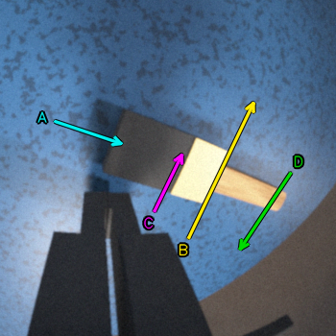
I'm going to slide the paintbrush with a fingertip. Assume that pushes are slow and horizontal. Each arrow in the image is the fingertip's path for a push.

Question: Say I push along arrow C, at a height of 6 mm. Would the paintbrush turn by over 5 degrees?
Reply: Yes
